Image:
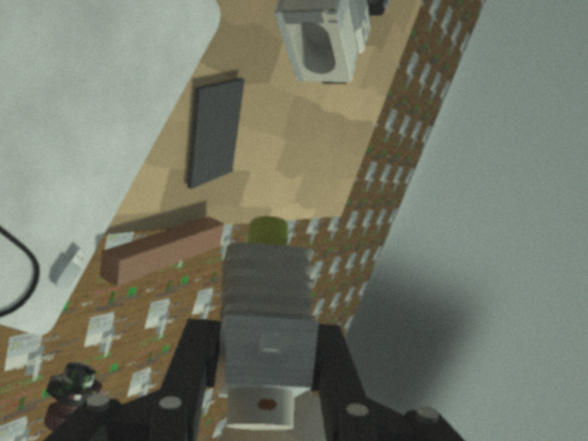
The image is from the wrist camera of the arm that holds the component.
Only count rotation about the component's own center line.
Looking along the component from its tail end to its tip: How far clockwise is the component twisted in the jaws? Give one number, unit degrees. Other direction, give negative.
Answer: +6
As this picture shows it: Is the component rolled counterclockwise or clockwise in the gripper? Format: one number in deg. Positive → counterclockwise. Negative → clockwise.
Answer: -6
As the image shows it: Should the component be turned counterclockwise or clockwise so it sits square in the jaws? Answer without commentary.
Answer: Counterclockwise
